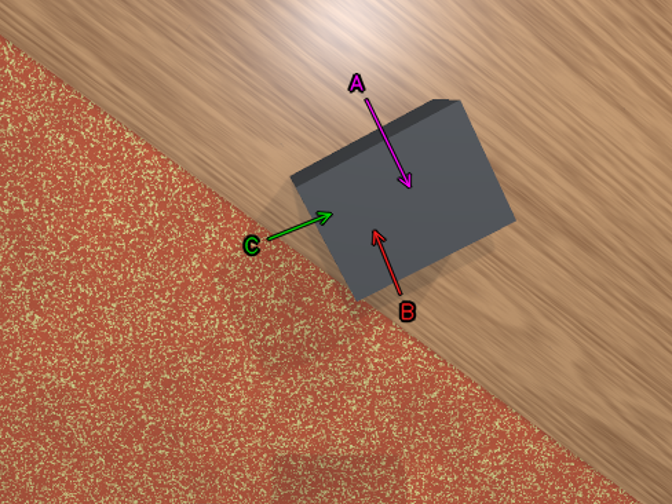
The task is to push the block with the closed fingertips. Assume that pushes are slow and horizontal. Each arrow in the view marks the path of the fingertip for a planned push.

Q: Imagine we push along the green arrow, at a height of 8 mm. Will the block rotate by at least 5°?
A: No

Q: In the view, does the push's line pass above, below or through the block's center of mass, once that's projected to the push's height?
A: Through it

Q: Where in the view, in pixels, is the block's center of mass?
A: [396, 197]

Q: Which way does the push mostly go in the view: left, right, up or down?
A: right
